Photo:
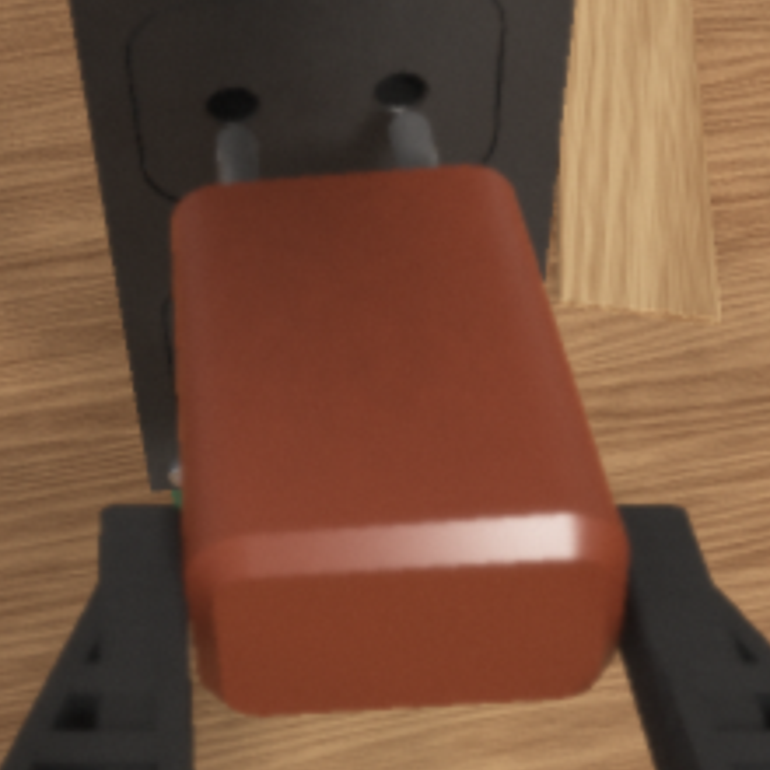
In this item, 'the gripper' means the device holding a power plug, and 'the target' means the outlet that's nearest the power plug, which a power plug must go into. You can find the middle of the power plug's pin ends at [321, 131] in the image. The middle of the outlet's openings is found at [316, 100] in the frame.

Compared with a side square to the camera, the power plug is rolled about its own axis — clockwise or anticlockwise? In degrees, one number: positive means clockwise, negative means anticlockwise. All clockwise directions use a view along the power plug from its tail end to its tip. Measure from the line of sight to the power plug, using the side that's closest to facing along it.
+5
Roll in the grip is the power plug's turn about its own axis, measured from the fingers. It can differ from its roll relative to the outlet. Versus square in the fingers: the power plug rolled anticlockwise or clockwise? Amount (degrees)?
anticlockwise, 6°
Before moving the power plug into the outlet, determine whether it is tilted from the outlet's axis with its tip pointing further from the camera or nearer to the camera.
further
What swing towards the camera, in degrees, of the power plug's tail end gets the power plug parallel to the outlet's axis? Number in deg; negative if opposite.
-6
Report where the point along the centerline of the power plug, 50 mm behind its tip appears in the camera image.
[392, 540]
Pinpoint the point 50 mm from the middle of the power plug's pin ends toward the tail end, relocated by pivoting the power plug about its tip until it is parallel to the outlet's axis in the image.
[397, 578]
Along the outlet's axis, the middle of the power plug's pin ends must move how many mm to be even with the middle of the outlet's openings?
4.8 mm
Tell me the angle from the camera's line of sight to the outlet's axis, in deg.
47°
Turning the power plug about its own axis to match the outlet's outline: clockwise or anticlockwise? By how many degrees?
0°
